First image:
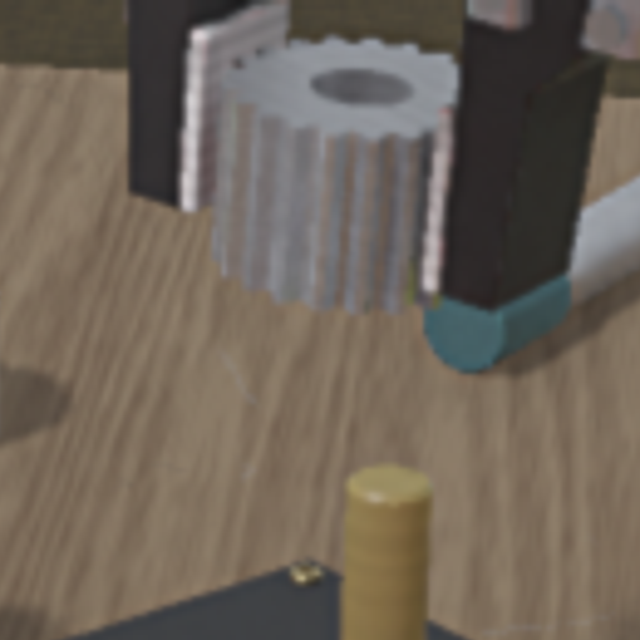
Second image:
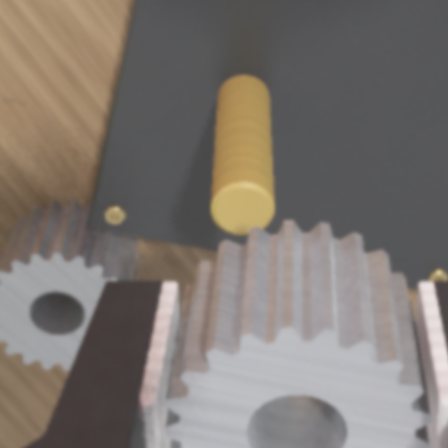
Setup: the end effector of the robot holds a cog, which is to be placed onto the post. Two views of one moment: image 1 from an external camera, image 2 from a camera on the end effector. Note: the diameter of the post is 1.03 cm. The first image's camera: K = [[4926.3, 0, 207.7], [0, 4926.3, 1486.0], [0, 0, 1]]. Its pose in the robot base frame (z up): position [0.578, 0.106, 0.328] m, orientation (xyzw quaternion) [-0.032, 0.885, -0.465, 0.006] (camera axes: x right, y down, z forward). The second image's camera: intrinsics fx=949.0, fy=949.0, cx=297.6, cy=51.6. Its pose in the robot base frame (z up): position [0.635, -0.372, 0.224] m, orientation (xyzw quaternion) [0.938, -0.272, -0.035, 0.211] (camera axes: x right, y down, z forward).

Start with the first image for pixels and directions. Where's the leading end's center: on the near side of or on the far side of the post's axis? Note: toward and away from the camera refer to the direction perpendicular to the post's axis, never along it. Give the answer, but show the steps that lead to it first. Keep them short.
The first image: leading end at (348, 260), post at (390, 480)
The second image: leading end at (297, 316), post at (242, 211)
Let g be the gap along the axis, d the offset away from the first image's camera, and s the offset to the right in the first image
s ≈ -6.0 mm
In the first image it looks 25.0 mm out along the axis: 0.92 g + 0.39 d = 25.0
In the second image it looks 7.7 mm across the axis (right is positive): 0.57 d - 0.82 s = 7.7
Solving: g = 25.1 mm, d = 4.9 mm
Answer: Far side
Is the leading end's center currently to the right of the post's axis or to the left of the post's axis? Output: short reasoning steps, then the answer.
Leading end at (348, 260), post at (390, 480)
Gap along the axis ≈ 25.1 mm
Pushed straight on, it lands at (341, 462)
Its miss has a component of 50.1 px left
Scale that way ≈ 8.37 px/mm
Offset = 50.1 / 8.37 = 6.0 mm
Answer: Left
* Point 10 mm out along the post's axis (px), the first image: (393, 400)
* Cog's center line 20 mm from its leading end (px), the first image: (362, 94)
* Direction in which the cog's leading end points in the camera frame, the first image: [-0.06, 0.81, 0.59]
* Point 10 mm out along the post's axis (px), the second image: (242, 247)
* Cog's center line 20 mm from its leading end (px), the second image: (297, 427)
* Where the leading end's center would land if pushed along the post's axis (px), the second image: (289, 214)
